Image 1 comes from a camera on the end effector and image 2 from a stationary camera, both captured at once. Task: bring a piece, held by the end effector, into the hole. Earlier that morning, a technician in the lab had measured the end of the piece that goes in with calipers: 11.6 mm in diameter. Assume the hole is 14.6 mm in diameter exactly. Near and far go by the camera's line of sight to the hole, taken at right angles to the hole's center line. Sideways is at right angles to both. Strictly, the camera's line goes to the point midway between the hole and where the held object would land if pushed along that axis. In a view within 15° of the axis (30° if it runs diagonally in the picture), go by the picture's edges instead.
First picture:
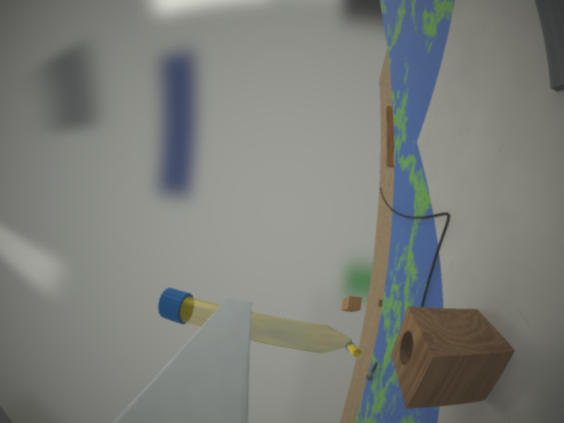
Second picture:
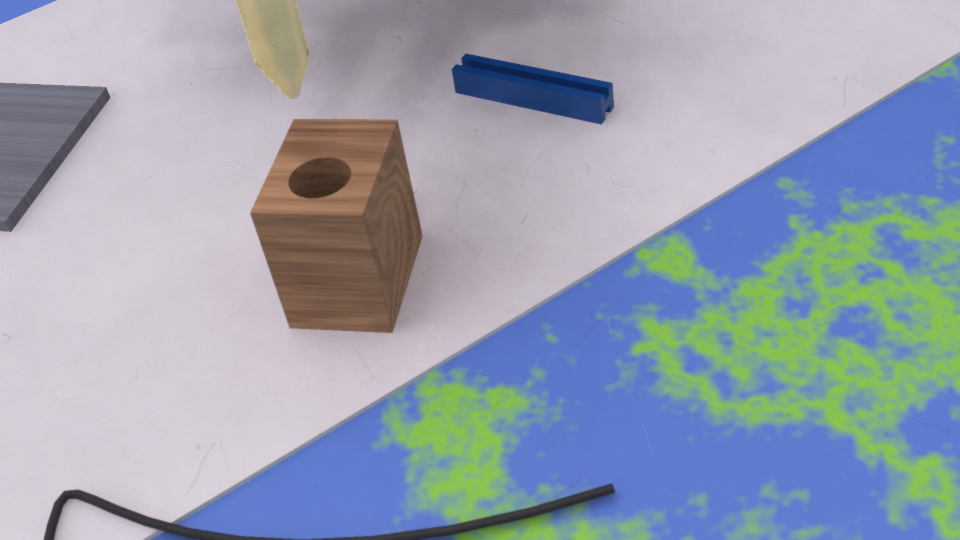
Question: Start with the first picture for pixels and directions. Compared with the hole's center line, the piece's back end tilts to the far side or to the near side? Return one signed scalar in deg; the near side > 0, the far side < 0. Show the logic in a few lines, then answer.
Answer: Tip at [350, 342]
50 mm back along its center line: [228, 320]
If it were straight, that would be at [228, 320]
The difference has a component of 0.0 px to the near side
At about 0.71 px/mm, that's 0.0 / 0.71 = 0.0 mm
Its back end leans asin(0.0 / 50) = 0° that way
=> 0
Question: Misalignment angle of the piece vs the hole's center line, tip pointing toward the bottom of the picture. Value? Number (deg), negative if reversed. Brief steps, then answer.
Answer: Tip at [350, 342]
50 mm back along its center line: [228, 320]
If it were straight, that would be at [228, 320]
The difference has a component of 0.0 px toward the bottom of the picture
At about 2.35 px/mm, that's 0.0 / 2.35 = 0.0 mm
Its back end leans asin(0.0 / 50) = 0° that way
=> 0
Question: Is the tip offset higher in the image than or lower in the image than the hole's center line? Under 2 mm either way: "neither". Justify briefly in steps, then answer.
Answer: Tip at [350, 342], hole at [406, 347]
Gap along the axis ≈ 23.5 mm
Pushed straight in, it lands at [406, 346]
Its miss has a component of 1.7 px toward the top of the picture
Scale that way ≈ 2.39 px/mm
Offset = 1.7 / 2.39 = 0.7 mm
=> neither
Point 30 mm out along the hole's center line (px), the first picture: [334, 342]
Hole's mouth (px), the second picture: [319, 177]
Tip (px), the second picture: [293, 95]
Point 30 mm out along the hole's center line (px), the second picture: [288, 68]
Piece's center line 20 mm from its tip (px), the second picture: [270, 15]
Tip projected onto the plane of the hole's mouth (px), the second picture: [317, 179]
